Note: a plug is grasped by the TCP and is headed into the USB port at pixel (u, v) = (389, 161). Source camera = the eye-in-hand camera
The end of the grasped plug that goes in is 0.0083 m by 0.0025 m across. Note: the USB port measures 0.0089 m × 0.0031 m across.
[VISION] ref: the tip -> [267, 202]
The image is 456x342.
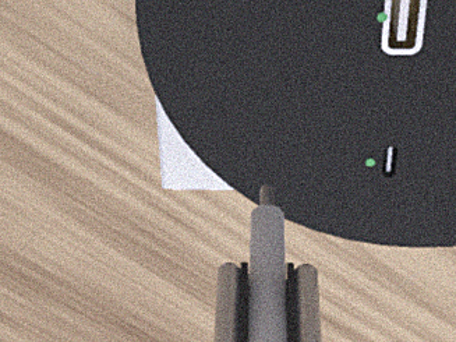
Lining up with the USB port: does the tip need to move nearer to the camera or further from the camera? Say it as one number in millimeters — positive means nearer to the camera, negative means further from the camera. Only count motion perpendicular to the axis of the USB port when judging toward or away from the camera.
-18.8
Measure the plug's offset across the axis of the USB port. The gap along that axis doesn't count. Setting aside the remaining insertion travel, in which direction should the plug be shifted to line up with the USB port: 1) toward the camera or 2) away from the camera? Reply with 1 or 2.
2
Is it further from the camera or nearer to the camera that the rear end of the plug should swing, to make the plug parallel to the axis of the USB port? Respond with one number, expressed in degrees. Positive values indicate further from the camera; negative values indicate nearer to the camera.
3
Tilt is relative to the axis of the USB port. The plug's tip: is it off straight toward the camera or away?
Away, by 3°.
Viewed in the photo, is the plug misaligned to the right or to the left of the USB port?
Left
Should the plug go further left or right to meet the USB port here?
right
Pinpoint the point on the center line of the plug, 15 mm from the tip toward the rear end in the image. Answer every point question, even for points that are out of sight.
[267, 267]
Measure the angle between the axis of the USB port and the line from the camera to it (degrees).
42
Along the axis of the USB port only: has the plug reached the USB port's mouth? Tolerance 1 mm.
no
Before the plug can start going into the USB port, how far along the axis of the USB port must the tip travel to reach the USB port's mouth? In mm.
28.7 mm
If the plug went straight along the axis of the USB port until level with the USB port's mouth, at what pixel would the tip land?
[267, 103]
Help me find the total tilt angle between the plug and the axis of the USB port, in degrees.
3
